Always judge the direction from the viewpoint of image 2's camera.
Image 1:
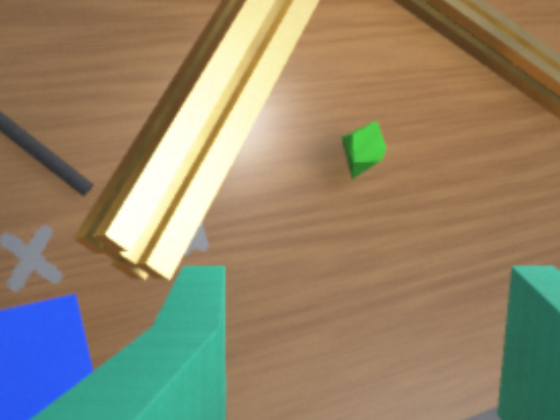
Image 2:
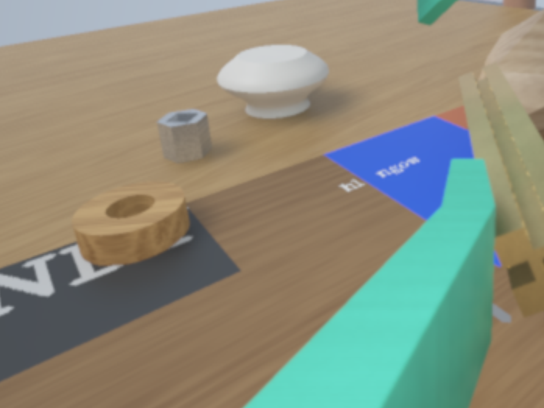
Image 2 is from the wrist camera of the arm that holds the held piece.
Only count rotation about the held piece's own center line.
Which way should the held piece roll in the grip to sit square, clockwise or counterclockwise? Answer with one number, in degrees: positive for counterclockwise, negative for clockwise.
-23
